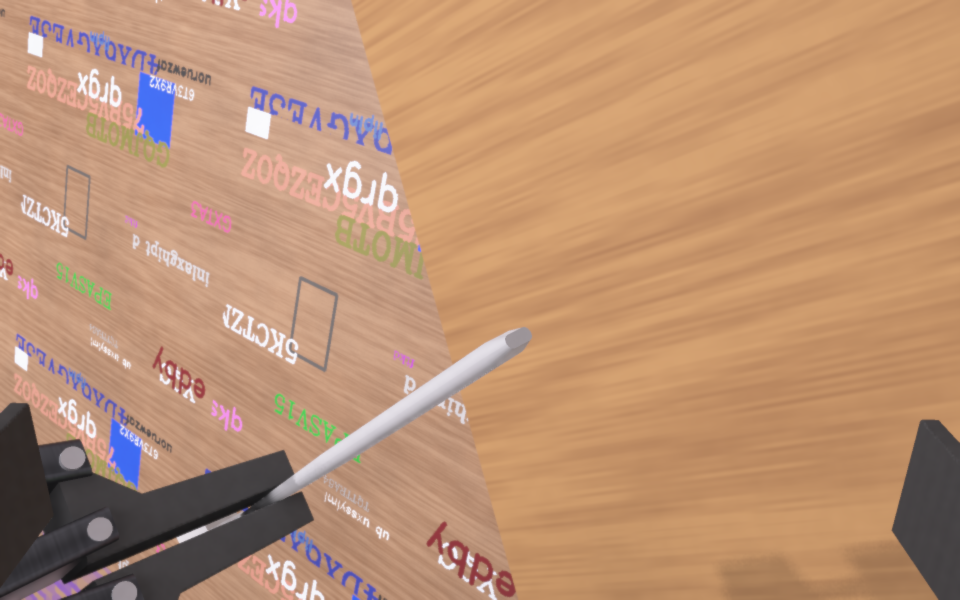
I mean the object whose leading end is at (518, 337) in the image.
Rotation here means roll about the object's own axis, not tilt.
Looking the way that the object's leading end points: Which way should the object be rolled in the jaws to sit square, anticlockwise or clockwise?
anticlockwise

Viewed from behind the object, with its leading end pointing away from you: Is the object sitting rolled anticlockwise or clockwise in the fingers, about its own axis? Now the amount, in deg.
6 deg clockwise

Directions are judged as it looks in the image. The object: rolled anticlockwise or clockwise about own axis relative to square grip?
anticlockwise

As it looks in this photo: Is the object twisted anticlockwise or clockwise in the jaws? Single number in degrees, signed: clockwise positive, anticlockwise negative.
-6
